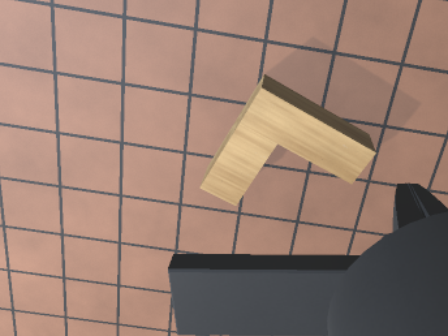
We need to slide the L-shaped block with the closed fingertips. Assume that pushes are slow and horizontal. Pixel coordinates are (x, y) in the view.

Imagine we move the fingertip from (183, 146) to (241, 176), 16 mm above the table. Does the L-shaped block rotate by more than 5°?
Yes

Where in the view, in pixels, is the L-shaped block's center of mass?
(280, 140)

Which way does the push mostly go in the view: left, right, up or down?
right
